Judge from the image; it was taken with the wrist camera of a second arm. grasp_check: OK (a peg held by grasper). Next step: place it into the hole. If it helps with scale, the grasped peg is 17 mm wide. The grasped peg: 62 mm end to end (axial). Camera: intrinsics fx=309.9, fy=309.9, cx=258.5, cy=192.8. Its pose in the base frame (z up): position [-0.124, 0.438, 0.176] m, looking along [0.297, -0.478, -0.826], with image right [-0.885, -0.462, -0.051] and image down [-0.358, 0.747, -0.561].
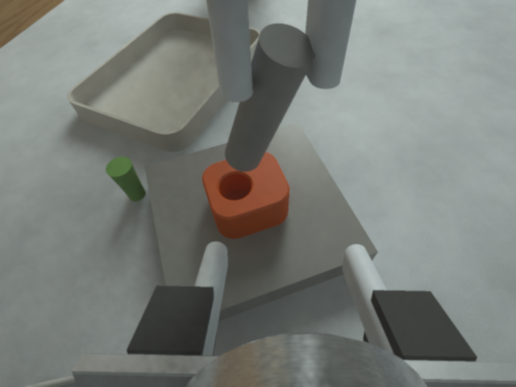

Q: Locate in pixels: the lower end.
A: (243,155)

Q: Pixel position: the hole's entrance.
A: (235,185)

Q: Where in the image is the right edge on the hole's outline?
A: (251,182)

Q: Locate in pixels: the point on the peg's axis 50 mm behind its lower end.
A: (275,75)

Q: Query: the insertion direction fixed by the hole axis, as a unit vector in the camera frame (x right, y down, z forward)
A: [0.05, 0.56, 0.83]

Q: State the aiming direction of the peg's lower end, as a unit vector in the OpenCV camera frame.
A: [-0.25, 0.40, 0.88]

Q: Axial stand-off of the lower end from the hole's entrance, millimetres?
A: 27 mm

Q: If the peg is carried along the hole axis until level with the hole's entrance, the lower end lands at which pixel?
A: (247,189)

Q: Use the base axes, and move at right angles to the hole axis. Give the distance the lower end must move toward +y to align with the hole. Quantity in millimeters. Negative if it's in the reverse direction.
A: 1

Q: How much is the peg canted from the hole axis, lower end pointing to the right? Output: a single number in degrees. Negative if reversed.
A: -16

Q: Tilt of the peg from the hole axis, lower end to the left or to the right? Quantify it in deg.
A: left, 16°

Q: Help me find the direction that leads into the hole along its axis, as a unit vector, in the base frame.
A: [0.00, 0.00, -1.00]

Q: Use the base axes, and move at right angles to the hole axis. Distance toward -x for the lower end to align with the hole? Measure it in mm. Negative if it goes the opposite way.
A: -7

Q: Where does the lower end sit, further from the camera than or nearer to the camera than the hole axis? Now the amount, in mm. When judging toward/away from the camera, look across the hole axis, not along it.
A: nearer, 4 mm

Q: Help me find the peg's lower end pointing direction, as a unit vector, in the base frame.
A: [0.34, -0.01, -0.94]

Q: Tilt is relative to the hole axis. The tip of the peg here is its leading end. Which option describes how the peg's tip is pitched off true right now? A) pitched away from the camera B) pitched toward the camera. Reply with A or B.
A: A

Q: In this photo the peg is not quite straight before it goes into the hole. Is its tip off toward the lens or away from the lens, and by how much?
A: Away from the lens, 13°

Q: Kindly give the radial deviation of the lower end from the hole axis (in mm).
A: 7 mm
